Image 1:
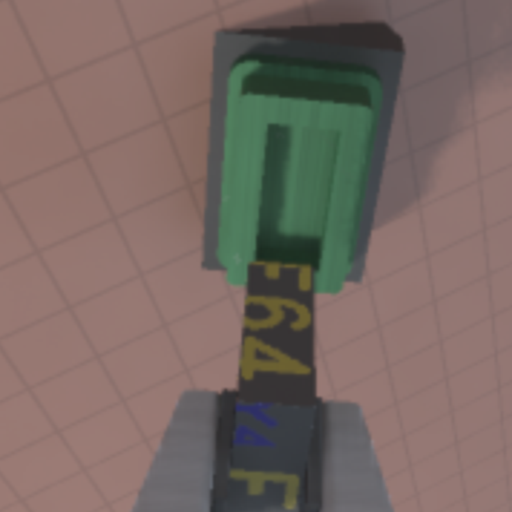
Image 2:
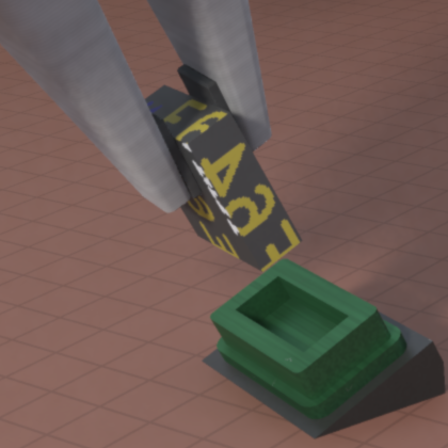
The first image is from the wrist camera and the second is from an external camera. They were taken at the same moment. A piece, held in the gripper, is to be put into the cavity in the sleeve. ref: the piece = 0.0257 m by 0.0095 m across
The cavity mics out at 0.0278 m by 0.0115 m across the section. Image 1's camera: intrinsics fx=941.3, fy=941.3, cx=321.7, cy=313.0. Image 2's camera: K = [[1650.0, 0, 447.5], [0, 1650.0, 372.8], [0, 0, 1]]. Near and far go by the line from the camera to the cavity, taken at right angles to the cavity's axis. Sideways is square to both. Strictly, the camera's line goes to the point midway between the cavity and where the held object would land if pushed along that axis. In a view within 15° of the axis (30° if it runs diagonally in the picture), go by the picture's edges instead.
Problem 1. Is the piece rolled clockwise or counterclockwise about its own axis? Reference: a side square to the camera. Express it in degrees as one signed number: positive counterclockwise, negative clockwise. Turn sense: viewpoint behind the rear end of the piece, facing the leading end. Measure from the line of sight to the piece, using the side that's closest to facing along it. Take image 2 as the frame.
+16
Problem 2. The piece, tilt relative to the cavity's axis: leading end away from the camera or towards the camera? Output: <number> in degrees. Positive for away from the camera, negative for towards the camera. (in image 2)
-1
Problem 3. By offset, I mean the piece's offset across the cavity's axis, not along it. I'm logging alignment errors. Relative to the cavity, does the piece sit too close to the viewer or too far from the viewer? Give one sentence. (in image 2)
It sits too close to the viewer.
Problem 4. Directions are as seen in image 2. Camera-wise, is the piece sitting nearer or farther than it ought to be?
nearer
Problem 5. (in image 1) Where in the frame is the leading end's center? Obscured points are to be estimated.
(273, 333)
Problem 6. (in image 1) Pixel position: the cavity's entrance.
(295, 202)
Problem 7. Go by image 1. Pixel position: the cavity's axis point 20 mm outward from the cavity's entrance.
(294, 275)
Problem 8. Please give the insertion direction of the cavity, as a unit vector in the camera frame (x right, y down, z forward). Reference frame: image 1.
[-0.02, -0.63, 0.77]
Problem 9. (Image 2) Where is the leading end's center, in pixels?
(248, 238)
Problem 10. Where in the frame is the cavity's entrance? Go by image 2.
(290, 312)
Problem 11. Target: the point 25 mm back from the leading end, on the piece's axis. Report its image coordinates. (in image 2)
(185, 129)
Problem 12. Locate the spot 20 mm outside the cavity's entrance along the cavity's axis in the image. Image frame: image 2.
(246, 235)
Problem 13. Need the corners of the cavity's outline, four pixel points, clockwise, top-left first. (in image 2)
(235, 309), (278, 276), (349, 316), (303, 352)
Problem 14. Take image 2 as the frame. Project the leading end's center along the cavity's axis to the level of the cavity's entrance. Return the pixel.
(302, 332)
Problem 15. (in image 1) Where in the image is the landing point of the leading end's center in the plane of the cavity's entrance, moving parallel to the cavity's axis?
(276, 242)
